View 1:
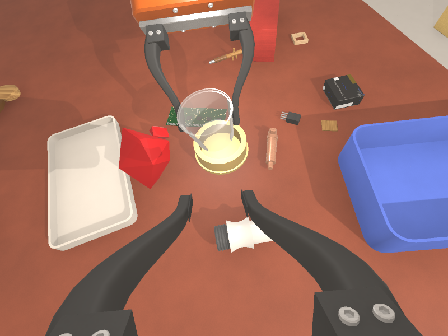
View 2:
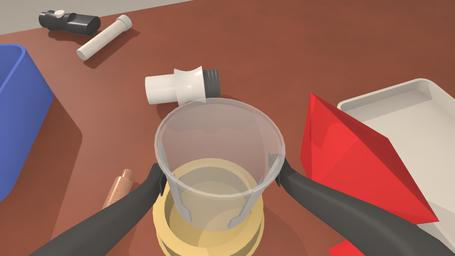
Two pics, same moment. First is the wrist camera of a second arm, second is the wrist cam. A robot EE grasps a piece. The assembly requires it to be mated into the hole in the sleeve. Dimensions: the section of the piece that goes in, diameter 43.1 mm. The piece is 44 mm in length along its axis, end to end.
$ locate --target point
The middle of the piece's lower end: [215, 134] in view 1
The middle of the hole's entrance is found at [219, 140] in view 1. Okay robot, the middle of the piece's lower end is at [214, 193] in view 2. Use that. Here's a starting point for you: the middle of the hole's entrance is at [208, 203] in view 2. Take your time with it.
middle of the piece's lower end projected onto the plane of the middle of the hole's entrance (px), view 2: [215, 203]

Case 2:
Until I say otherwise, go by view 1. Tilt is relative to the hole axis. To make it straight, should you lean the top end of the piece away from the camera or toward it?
away

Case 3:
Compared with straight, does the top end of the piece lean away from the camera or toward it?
toward
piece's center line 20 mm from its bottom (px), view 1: [210, 124]
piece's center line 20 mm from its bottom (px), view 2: [216, 172]
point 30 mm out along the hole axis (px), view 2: [204, 175]
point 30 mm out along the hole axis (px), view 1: [216, 124]
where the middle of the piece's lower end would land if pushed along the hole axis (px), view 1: [216, 140]

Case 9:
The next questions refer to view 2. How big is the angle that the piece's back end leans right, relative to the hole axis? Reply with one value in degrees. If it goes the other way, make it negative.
7.3

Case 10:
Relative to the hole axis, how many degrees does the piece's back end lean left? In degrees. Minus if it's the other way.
-7.3

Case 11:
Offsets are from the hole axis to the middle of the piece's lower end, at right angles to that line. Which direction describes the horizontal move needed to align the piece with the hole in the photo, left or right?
Left

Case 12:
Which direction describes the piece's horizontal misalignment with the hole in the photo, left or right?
Right
